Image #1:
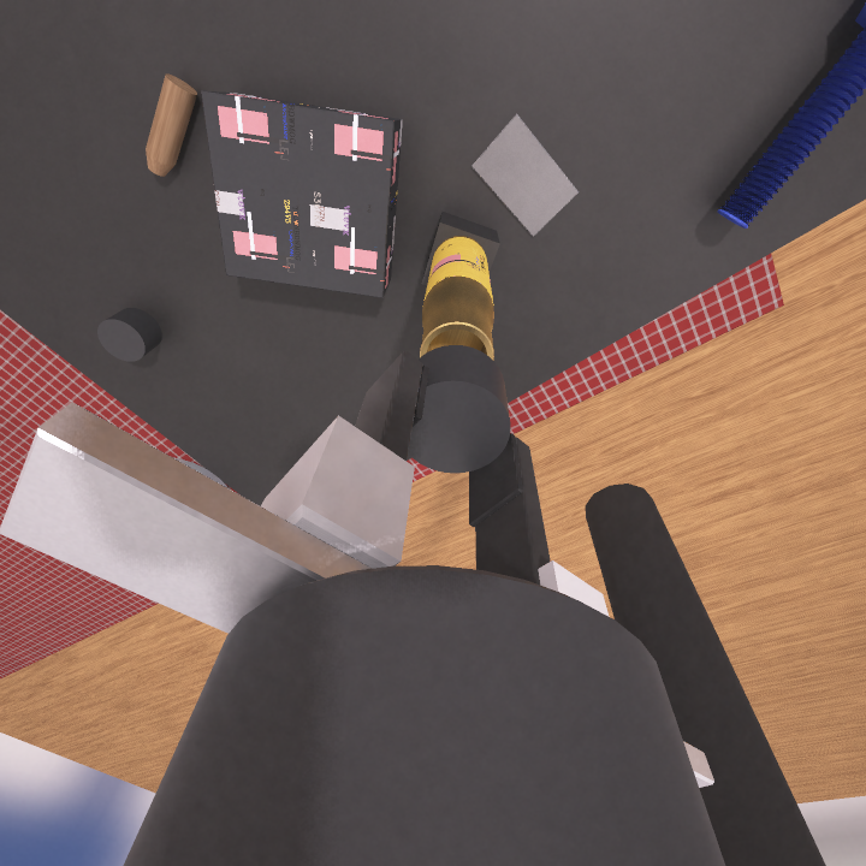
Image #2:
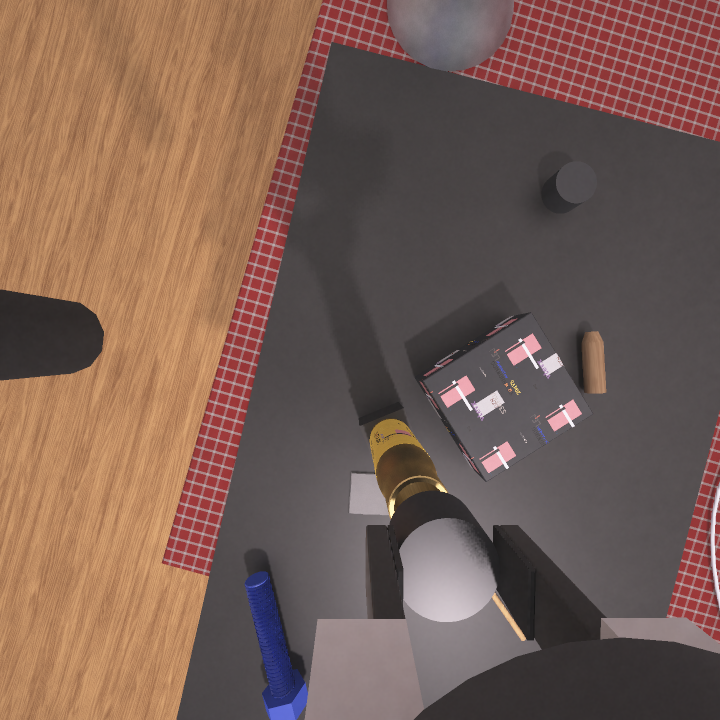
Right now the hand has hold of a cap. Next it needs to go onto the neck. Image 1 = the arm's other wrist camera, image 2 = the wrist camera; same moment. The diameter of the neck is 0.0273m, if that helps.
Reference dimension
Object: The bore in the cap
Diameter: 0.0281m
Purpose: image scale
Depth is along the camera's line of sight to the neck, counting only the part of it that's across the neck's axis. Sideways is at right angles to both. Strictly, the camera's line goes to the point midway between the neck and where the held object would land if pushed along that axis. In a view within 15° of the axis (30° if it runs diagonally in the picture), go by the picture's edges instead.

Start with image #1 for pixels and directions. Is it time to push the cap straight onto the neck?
Yes. It's lined up and straight, so push it straight on.
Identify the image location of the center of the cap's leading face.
(454, 390)
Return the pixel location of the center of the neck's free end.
(456, 358)
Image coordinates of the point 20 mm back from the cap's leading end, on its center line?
(453, 425)
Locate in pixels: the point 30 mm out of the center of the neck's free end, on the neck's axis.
(455, 400)
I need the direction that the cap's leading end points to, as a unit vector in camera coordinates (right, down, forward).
[0.05, -0.58, 0.81]
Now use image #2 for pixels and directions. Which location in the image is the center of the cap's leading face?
(432, 533)
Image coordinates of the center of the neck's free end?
(420, 507)
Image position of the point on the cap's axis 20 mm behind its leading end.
(445, 565)
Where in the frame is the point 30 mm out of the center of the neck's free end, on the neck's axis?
(436, 544)
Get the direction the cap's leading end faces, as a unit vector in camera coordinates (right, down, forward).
[-0.02, -0.03, 1.00]
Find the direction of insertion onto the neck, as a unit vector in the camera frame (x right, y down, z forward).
[-0.02, -0.03, 1.00]
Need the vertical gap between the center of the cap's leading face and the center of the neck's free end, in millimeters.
23.1 mm
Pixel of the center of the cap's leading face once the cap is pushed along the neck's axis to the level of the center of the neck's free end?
(420, 507)
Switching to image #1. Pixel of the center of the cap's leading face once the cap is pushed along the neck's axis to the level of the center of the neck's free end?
(456, 358)
